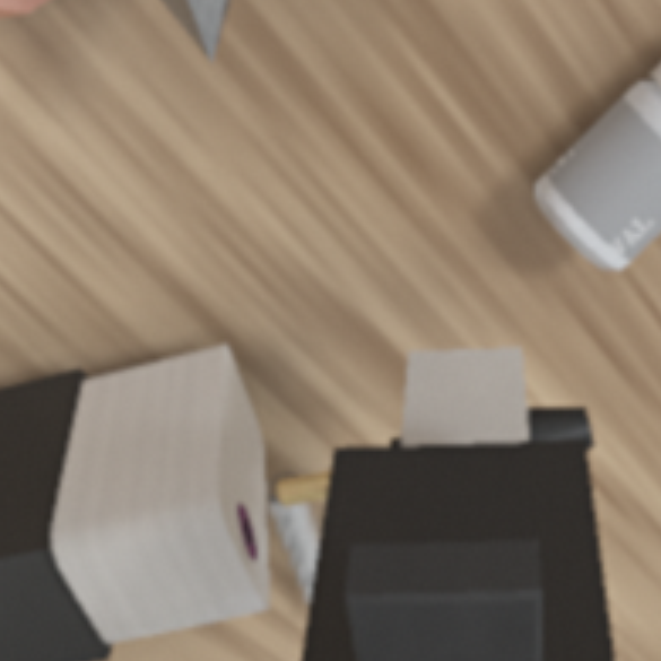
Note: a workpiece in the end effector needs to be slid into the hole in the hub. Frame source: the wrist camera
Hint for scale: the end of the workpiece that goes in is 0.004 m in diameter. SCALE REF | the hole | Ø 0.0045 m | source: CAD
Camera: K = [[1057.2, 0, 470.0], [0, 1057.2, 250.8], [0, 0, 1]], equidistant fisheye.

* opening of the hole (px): (247, 531)
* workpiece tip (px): (278, 494)
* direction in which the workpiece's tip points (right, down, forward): [-0.98, 0.22, -0.01]
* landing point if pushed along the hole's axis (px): (228, 506)

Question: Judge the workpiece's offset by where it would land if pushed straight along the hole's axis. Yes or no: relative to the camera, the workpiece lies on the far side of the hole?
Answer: No

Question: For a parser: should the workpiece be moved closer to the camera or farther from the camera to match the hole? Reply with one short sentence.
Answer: It should be moved farther from the camera.

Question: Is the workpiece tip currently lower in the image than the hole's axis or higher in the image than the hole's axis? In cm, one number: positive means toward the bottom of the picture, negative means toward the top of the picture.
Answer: -0.44

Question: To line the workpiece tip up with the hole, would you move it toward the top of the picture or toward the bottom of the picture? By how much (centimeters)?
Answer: down, 0.44 cm

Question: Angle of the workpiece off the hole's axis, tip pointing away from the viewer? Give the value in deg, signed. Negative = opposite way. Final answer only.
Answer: 3
